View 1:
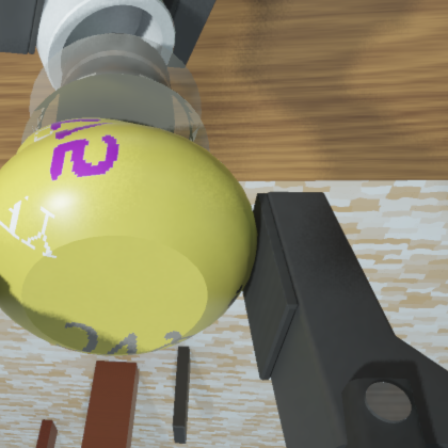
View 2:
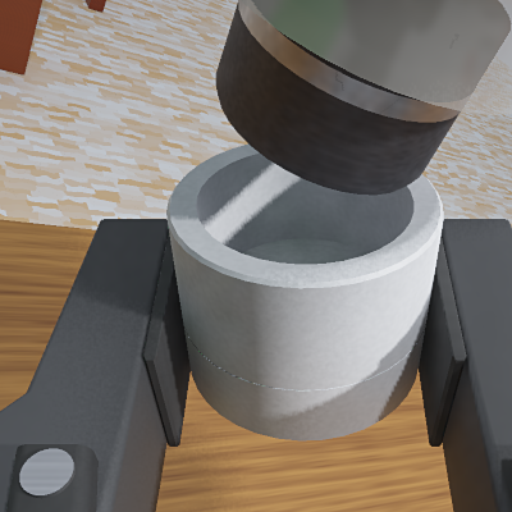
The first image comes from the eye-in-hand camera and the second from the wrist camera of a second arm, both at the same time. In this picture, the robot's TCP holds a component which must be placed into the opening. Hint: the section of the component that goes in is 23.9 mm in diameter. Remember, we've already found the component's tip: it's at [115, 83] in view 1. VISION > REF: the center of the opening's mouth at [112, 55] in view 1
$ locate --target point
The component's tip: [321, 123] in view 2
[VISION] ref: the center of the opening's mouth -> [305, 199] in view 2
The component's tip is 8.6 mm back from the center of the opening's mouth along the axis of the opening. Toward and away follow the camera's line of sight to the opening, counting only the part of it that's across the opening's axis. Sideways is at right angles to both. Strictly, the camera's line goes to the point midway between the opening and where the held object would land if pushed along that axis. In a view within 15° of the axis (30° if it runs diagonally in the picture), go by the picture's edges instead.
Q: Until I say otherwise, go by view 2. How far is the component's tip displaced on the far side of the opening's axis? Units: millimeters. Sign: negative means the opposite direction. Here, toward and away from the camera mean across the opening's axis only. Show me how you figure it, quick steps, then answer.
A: View 2: tip at [321, 123], opening at [305, 199]
View 1: tip at [115, 83], opening at [112, 55]
Let g be the gap along the axis, d the offset away from view 2's camera, and s the offset to the right in view 2
s ≈ 1.7 mm
In view 2 it looks 8.0 mm out along the axis: 0.85 g + 0.52 d - 0.01 s = 8.0
In view 1 it looks -2.1 mm across the axis (right is positive): -0.66 d - 0.75 s = -2.1
Solving: g = 8.7 mm, d = 1.3 mm
Final answer: 1.3
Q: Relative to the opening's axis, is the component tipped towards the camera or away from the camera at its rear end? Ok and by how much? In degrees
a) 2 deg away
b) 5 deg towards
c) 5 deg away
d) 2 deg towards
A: b
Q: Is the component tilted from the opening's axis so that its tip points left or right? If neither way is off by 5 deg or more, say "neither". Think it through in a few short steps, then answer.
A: Tip at [321, 123]
10 mm back along its center line: [361, 36]
If it were straight, that would be at [323, 25]
The difference has a component of 37.6 px right
At about 10.4 px/mm, that's 37.6 / 10.4 = 3.6 mm
Its rear end leans asin(3.6 / 10) = 21° that way, so its tip points left
Final answer: Left
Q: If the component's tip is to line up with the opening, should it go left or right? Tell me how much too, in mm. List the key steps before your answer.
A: Tip at [321, 123], opening at [305, 199]
Gap along the axis ≈ 8.6 mm
Pushed straight in, it lands at [320, 193]
Its miss has a component of 14.8 px right
Scale that way ≈ 8.76 px/mm
Offset = 14.8 / 8.76 = 1.7 mm
Final answer: Left, 1.7 mm
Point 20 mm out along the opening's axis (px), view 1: [141, 114]
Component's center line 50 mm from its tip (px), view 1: [115, 240]
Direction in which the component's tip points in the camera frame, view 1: [-0.01, -0.73, 0.68]
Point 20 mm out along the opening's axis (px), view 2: [306, 13]
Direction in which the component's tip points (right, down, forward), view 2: [-0.36, 0.63, 0.68]
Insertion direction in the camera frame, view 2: [0.00, 0.75, 0.67]
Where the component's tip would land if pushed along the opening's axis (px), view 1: [104, 59]
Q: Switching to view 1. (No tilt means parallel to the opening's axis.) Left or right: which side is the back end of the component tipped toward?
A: Left
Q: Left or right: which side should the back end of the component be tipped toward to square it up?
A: Right
